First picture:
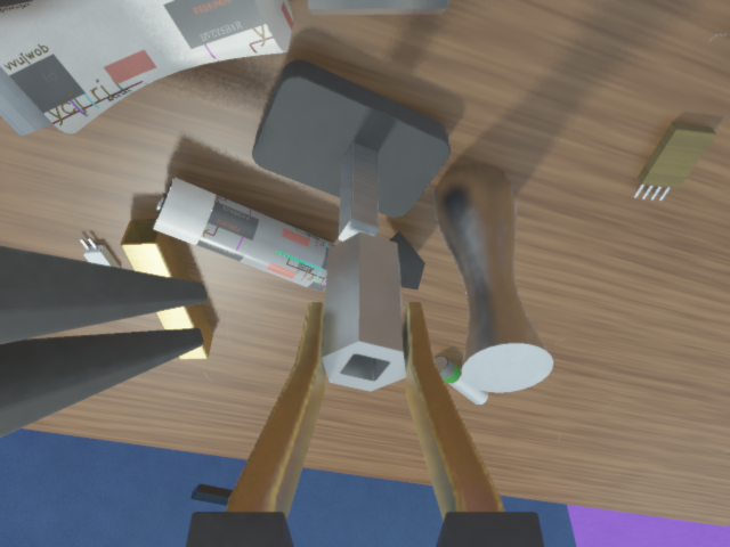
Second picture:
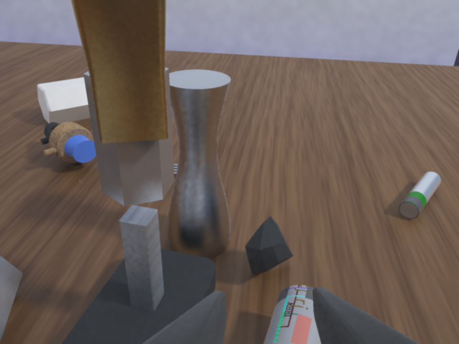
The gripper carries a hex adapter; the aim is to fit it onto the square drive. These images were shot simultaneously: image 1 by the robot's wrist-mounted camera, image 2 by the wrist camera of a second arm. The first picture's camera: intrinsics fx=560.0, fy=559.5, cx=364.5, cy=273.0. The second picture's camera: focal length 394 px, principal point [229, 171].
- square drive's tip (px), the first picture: [358, 234]
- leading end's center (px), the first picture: [364, 259]
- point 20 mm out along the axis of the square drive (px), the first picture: [358, 284]
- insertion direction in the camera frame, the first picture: [0.00, -0.74, 0.67]
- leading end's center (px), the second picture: [139, 186]
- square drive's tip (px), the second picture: [138, 215]
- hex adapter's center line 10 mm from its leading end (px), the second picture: [136, 159]
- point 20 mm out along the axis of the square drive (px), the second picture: [133, 160]
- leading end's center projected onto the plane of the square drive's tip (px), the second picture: [141, 211]
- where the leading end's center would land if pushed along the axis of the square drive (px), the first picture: [364, 236]

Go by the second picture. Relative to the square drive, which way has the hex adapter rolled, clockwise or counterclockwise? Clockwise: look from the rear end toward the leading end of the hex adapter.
counterclockwise

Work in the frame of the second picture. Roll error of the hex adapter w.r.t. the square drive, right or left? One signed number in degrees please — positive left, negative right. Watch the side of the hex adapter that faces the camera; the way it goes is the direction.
-4

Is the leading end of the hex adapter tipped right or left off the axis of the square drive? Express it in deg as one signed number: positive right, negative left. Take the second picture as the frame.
0

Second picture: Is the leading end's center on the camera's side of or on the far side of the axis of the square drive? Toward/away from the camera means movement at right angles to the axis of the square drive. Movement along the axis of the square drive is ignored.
far side

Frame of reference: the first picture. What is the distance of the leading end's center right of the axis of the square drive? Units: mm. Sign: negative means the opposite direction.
2

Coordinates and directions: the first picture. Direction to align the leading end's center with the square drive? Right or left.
left
